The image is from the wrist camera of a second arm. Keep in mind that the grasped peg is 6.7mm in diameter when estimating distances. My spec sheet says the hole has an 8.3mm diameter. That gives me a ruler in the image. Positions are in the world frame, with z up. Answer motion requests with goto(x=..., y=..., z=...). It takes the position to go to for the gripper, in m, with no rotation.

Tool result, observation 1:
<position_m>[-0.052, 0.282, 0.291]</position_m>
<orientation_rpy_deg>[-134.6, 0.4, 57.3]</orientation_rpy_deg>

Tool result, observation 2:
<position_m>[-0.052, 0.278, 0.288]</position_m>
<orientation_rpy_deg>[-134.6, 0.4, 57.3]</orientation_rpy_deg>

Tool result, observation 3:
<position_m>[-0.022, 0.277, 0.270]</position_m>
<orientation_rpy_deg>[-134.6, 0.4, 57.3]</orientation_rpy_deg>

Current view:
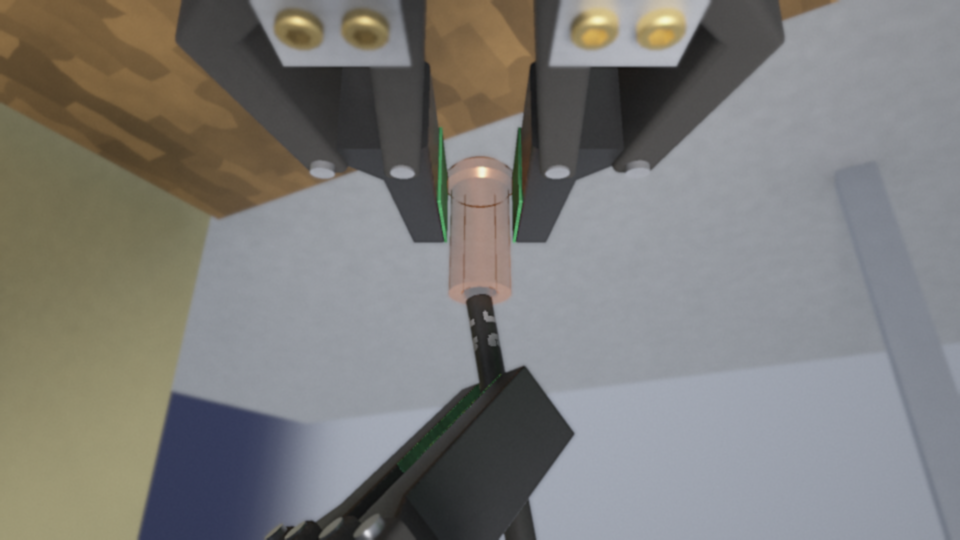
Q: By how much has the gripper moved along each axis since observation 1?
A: [0.030, -0.005, -0.021]

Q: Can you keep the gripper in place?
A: goto(x=-0.022, y=0.277, z=0.270)
